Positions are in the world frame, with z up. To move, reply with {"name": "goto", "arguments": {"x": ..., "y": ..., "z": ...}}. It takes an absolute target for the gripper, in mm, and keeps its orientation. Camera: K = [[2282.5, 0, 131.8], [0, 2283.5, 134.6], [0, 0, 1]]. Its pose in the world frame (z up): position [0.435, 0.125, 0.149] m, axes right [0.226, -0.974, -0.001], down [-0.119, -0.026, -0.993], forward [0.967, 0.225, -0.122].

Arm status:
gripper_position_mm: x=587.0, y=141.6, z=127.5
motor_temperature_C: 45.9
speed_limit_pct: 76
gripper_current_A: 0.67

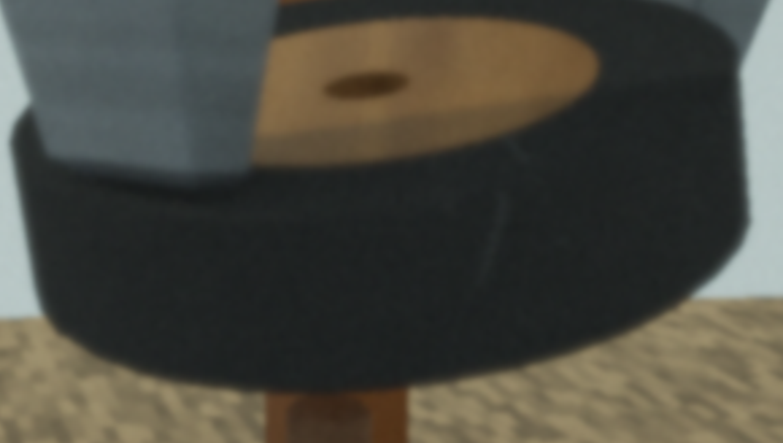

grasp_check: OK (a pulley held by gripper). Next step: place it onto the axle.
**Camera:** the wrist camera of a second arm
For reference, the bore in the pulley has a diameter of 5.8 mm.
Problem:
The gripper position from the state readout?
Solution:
x=587.0, y=141.6, z=127.5
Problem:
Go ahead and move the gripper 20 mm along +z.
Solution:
{"name": "goto", "arguments": {"x": 587.0, "y": 141.6, "z": 147.5}}
